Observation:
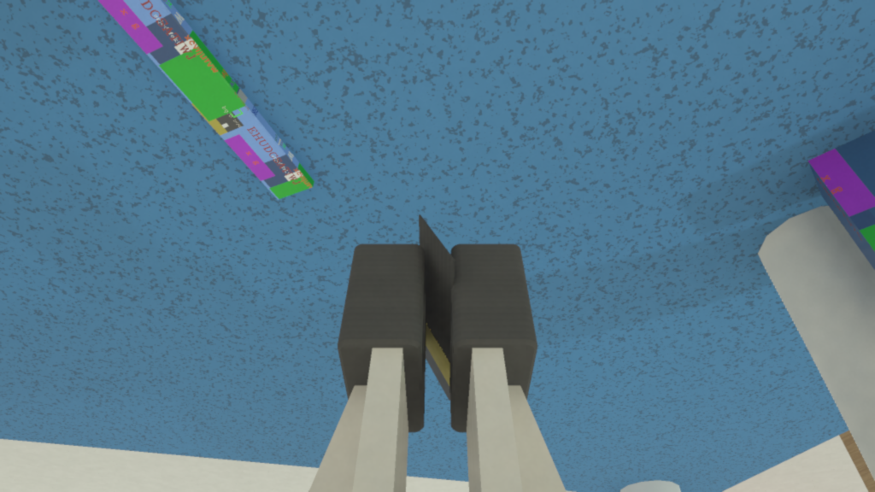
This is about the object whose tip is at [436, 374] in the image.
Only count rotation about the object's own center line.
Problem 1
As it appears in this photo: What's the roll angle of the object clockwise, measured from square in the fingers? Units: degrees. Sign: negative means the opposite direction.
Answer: -24
